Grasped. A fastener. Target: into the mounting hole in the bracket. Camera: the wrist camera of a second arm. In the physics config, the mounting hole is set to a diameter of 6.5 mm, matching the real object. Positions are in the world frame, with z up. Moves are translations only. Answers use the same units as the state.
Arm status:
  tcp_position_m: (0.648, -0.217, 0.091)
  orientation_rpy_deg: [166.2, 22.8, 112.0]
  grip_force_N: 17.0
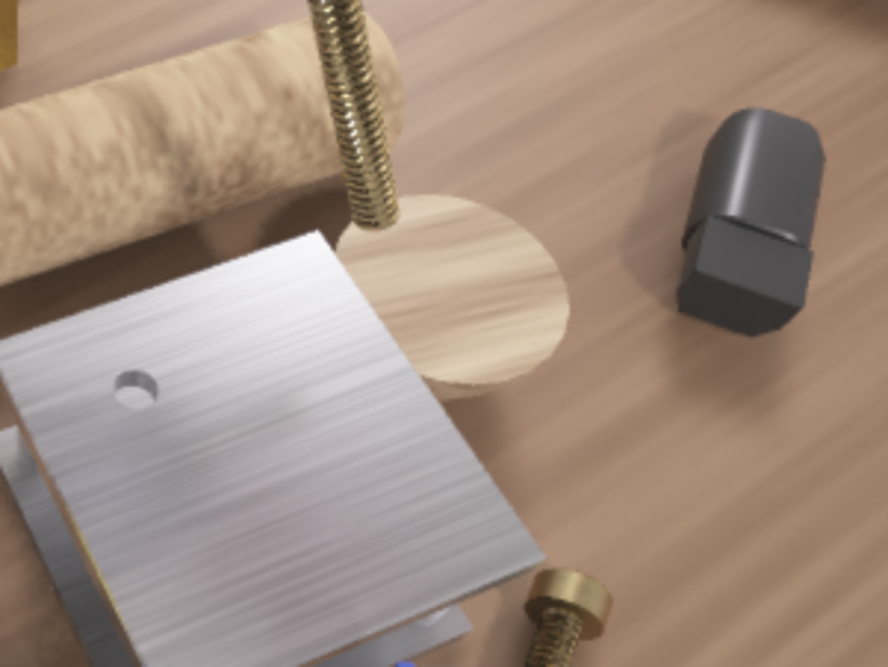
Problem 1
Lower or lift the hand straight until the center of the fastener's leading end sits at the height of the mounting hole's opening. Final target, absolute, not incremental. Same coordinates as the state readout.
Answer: (0.648, -0.217, 0.068)
